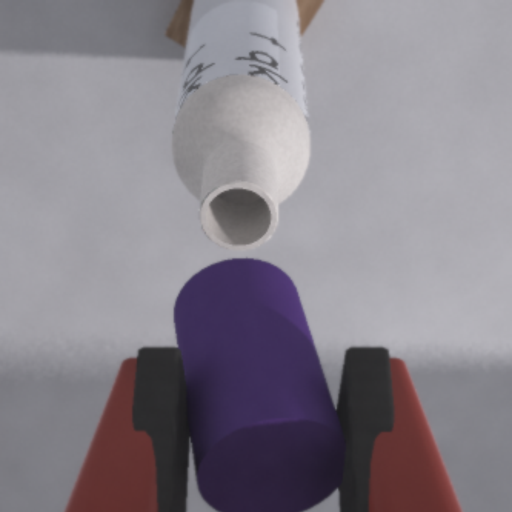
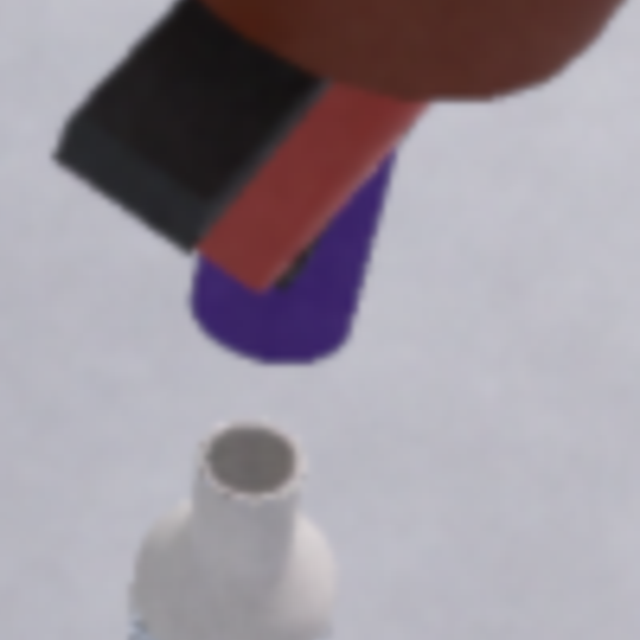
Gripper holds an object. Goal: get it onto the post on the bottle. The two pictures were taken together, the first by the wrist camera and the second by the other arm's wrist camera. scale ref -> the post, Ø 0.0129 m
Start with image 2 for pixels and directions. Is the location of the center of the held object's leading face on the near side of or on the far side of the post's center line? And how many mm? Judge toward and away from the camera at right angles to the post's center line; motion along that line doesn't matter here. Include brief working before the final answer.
Image 2: leading end at (270, 313), post at (251, 459)
Image 1: leading end at (236, 310), post at (238, 217)
Let g be the gap along the axis, d the offset away from image 2's camera, and s the offset to the right in image 2
s ≈ 0.0 mm
In image 2 it looks 15.8 mm out along the axis: 0.64 g + 0.76 d = 15.8
In image 1 it looks 12.6 mm out along the axis: 0.52 g - 0.38 d + 0.77 s = 12.6
Solving: g = 24.4 mm, d = 0.2 mm
=> Far side, 0.2 mm

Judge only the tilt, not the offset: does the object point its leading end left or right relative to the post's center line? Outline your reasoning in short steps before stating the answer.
Leading end at (270, 313)
10 mm back along its center line: (287, 239)
If it were straight, that would be at (279, 246)
The difference has a component of 7.0 px right
At about 9.59 px/mm, that's 7.0 / 9.59 = 0.7 mm
Its tail end leans asin(0.7 / 10) = 4° that way, so its leading end points left
=> Left

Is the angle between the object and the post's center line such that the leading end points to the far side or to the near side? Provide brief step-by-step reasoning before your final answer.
If it were straight, the object would be seen about 44° from end-on
It's seen about 52° from end-on
Its tail end leans 52 - 44 = 8° to the far side, so its leading end points to the near side
=> Near side
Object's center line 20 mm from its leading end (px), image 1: (259, 409)
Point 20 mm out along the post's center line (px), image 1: (236, 292)
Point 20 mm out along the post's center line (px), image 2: (267, 341)
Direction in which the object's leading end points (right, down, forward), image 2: [-0.19, 0.67, 0.72]
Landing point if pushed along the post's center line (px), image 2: (251, 458)
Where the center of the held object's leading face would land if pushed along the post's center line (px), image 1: (239, 217)

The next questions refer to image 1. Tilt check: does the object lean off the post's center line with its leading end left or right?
Left

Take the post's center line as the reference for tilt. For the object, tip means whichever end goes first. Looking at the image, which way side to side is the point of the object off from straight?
Left
